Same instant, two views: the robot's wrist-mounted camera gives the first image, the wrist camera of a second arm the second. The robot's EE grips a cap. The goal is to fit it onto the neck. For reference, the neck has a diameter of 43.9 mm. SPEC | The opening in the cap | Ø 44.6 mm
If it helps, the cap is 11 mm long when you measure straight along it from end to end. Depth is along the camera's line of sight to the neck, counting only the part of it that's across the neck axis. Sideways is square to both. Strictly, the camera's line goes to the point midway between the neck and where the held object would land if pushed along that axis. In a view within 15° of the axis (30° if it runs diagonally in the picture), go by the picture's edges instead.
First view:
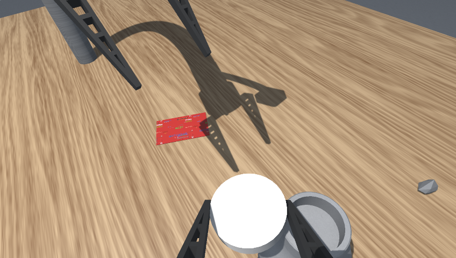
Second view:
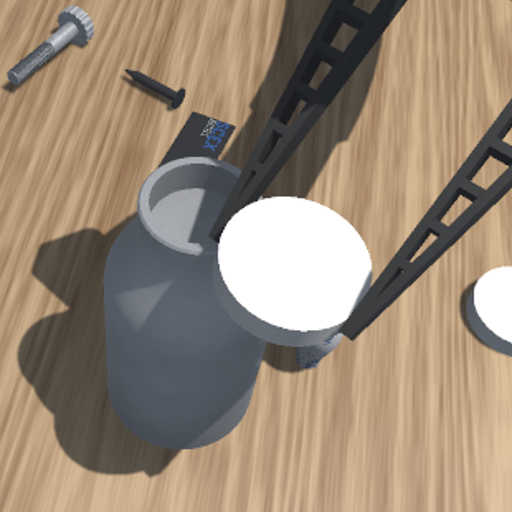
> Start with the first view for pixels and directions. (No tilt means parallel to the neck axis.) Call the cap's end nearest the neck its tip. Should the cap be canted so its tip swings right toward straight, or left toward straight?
Left

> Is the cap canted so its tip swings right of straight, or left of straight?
Right
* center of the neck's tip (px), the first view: x=315, y=222
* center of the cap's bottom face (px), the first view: x=249, y=214
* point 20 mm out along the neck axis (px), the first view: x=321, y=209
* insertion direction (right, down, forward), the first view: [0.08, 0.67, 0.74]
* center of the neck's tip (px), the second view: x=200, y=202
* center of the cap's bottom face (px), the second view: x=287, y=278
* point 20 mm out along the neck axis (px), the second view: x=205, y=162
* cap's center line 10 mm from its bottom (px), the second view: x=294, y=262
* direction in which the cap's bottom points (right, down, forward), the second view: [-0.11, 0.50, 0.86]
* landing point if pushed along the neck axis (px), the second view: x=285, y=283
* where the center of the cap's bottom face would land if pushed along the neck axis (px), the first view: x=249, y=215

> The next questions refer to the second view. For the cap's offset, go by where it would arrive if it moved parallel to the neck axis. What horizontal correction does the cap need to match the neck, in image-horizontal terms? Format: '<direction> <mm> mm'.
left 32.8 mm

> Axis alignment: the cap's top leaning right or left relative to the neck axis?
right

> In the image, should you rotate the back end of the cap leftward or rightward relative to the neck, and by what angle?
Leftward, 4.6°
